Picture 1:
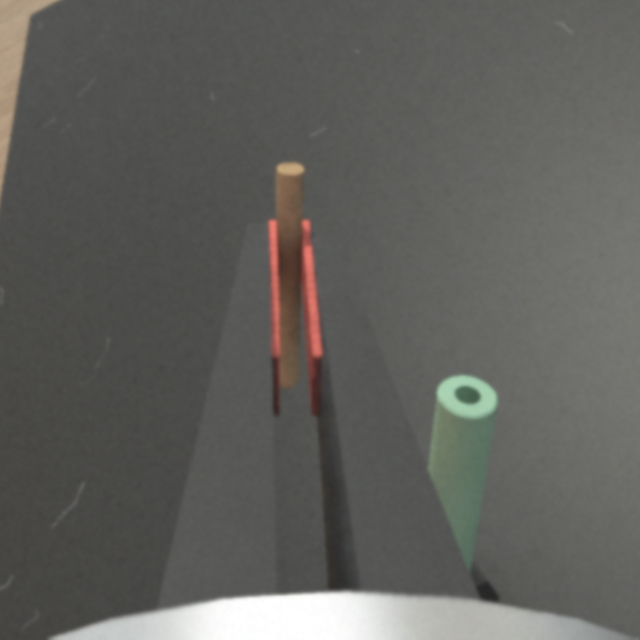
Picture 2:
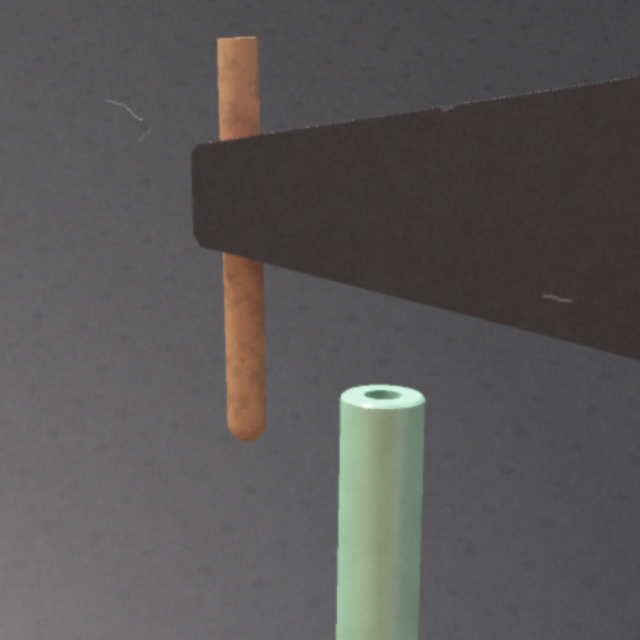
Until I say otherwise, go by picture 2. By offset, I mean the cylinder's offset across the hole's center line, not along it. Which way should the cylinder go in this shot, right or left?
It should go right.
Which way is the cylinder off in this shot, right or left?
It's off to the left.
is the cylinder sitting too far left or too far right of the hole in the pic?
too far left
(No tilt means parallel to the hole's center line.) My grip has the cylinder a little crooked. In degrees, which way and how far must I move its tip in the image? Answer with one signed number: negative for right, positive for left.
2°
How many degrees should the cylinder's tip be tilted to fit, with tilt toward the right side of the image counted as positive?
-2°
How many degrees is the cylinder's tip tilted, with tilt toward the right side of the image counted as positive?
2°
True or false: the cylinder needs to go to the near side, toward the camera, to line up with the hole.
False
